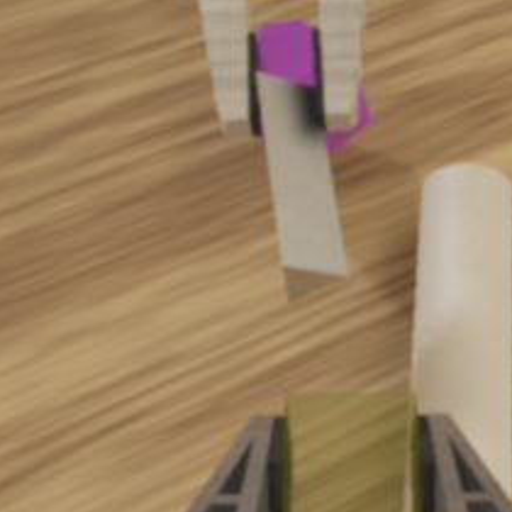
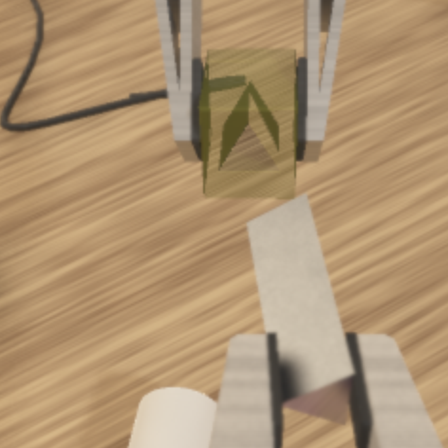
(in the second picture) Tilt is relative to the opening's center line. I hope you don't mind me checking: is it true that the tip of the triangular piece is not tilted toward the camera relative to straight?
No
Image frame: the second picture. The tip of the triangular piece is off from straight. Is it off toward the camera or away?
toward
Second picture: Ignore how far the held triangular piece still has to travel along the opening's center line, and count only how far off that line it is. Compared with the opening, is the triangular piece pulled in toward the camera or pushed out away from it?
Pulled in
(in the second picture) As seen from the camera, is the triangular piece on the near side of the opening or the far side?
near
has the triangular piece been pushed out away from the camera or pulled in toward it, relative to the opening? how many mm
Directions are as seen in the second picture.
pulled in toward the camera, 0.8 mm
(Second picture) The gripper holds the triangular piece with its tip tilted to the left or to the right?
The tip is tilted to the left.
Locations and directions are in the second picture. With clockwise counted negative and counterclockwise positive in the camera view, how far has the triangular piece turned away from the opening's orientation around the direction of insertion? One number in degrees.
-32°
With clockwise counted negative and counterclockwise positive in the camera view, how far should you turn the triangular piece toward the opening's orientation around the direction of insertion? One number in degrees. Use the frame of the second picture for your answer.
+32°
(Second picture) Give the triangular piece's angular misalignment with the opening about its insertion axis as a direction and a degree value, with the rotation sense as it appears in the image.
clockwise 32 deg
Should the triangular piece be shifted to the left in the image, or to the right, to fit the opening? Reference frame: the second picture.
It should be shifted to the left.
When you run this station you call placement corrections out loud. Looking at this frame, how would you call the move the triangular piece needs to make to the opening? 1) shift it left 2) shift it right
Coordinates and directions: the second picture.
1
